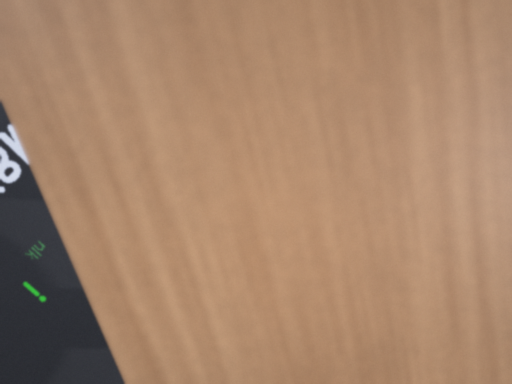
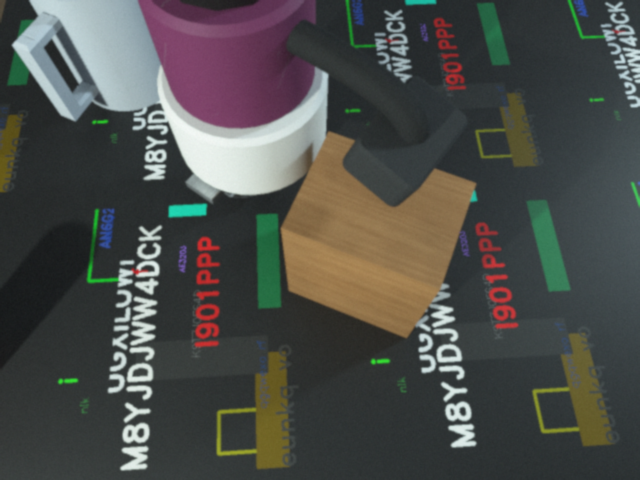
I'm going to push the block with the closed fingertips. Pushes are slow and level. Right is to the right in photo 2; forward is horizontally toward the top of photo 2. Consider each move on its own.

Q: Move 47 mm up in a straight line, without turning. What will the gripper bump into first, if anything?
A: Nothing

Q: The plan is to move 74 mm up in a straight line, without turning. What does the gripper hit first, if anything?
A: Nothing
